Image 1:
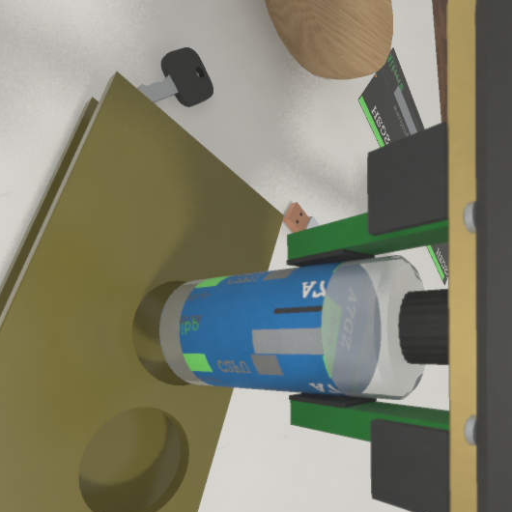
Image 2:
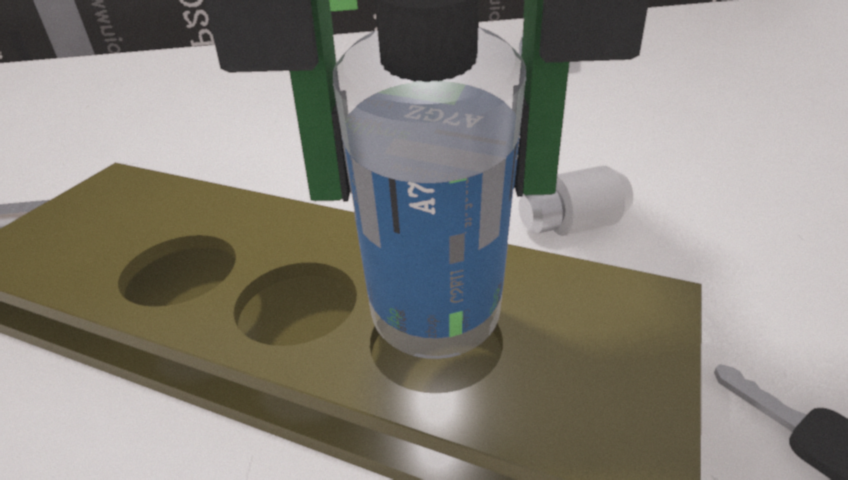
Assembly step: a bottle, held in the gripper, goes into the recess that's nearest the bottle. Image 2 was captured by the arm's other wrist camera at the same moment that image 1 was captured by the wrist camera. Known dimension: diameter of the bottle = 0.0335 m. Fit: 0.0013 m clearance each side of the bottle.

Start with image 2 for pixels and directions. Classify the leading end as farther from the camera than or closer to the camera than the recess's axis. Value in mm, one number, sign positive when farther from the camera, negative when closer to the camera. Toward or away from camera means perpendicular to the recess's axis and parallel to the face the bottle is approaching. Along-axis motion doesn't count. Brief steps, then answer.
Image 2: leading end at (435, 307), recess at (436, 339)
Image 1: leading end at (198, 332), recess at (183, 333)
Let g be the gap along the axis, d the offset away from image 2's camera, and s the offset to the right in image 2
s ≈ 0.0 mm
In image 2 it looks 8.1 mm out along the axis: 0.69 g + 0.73 d = 8.1
In image 1 it looks 4.8 mm out along the axis: 0.52 g - 0.85 d + 0.01 s = 4.8
Solving: g = 10.8 mm, d = 0.9 mm
=> 0.9
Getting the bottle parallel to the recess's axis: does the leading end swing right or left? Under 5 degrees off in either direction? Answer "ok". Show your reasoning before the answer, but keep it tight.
Leading end at (435, 307)
50 mm back along its center line: (431, 152)
If it were straight, that would be at (430, 131)
The difference has a component of 0.0 px left
At about 4.93 px/mm, that's 0.0 / 4.93 = 0.0 mm
Its tail end leans asin(0.0 / 50) = 0° that way
=> ok
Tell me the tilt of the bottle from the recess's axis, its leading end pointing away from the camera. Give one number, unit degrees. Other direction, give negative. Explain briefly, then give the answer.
Leading end at (435, 307)
50 mm back along its center line: (431, 152)
If it were straight, that would be at (430, 131)
The difference has a component of 17.8 px closer to the camera
At about 2.22 px/mm, that's 17.8 / 2.22 = 8.0 mm
Its tail end leans asin(8.0 / 50) = 9° that way, so its leading end points farther from the camera
=> 9
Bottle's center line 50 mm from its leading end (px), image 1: (333, 329)
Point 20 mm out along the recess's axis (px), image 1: (218, 332)
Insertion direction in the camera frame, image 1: [-0.74, -0.01, 0.68]
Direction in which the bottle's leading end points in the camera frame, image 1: [-0.83, 0.00, 0.55]
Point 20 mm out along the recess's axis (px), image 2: (434, 283)
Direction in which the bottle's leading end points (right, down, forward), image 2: [0.03, 0.71, 0.71]
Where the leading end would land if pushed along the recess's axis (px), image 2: (436, 336)
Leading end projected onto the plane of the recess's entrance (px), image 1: (180, 333)
